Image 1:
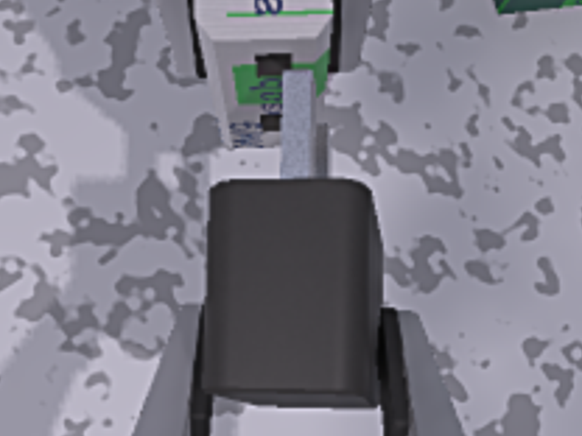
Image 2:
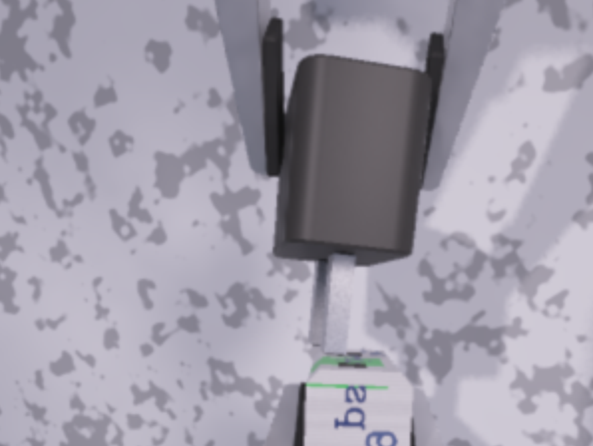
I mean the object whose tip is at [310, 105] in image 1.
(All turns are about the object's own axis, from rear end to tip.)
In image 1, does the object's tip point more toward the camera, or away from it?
Away
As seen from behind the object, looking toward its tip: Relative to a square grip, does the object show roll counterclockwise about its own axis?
Yes
